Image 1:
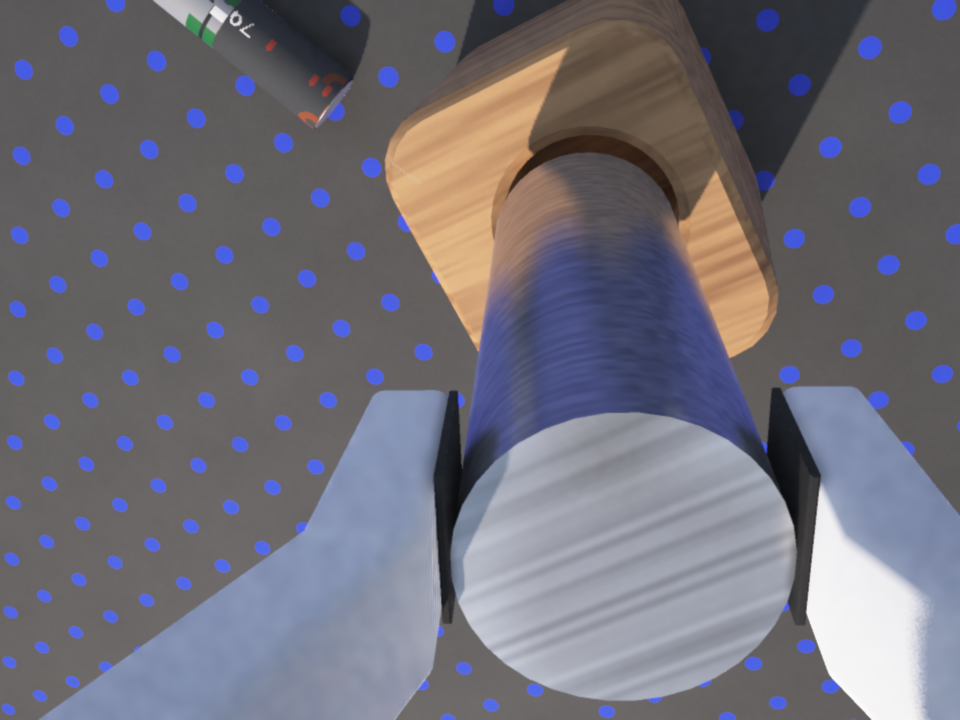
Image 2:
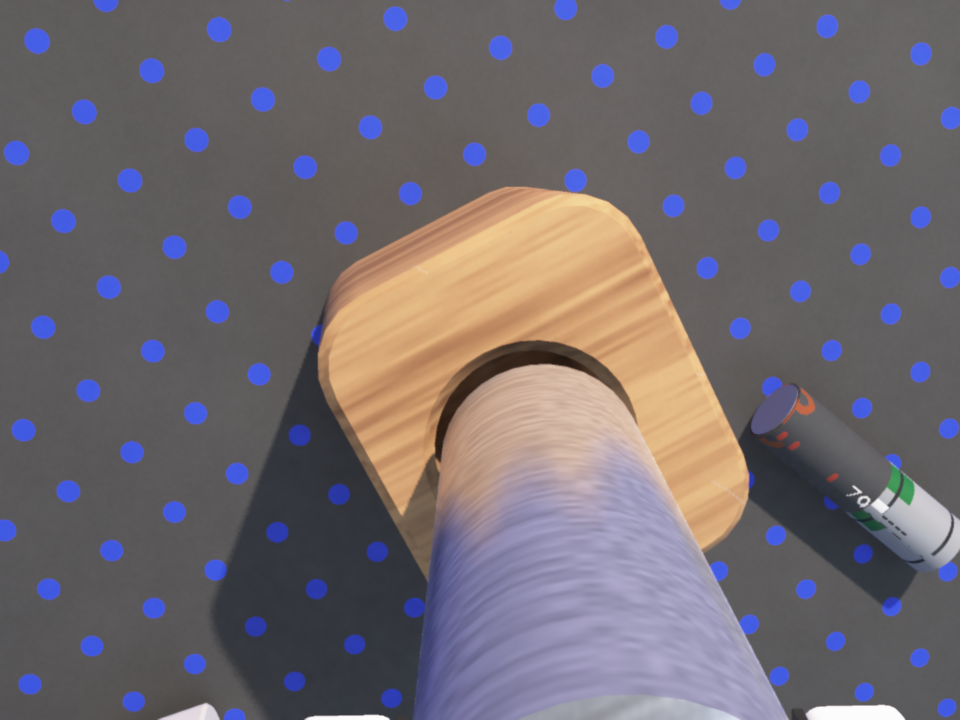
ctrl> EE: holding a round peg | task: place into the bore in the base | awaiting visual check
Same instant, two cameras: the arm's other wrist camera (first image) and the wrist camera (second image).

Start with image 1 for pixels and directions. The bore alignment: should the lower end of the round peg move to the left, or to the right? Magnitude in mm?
0.0 mm
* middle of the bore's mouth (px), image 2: [532, 448]
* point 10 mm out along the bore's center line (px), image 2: [544, 466]
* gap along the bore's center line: 8.3 mm
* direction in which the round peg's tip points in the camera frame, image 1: [0.06, -0.41, 0.91]
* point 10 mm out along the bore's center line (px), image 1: [584, 245]
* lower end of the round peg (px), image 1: [585, 242]
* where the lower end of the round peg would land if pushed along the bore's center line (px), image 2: [532, 447]
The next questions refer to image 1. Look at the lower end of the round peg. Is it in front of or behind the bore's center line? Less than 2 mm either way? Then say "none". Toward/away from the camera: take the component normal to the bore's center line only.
none
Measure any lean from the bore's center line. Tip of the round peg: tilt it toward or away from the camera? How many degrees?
Toward, 4°
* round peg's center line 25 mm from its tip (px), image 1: [591, 296]
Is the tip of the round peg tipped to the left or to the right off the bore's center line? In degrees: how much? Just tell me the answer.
left, 6°
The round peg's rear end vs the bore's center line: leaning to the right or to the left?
right
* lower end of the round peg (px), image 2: [542, 462]
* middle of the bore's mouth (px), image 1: [589, 225]
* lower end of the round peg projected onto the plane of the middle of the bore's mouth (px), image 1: [589, 225]
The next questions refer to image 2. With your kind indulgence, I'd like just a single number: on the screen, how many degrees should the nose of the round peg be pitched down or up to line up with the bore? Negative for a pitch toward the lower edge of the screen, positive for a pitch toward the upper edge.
-2°
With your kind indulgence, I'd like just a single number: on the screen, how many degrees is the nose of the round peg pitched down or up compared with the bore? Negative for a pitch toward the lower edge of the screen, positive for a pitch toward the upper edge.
+2°
